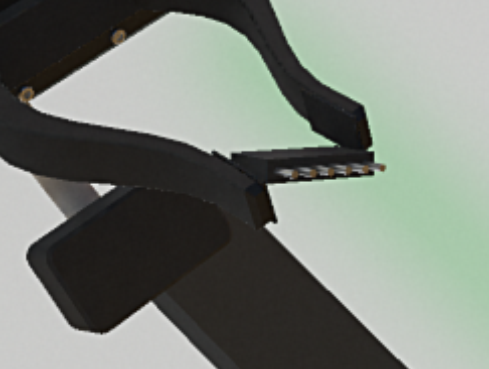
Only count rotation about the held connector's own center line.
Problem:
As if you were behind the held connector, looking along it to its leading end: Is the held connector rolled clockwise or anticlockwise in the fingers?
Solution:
Anticlockwise
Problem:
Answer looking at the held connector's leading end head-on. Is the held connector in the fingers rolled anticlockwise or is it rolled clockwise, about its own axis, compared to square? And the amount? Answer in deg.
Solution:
Clockwise, 29°
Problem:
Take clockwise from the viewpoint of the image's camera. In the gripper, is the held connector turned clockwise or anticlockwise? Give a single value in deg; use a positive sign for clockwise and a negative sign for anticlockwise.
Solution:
29
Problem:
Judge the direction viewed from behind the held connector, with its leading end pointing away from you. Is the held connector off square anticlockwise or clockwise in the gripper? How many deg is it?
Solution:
Anticlockwise, 29°
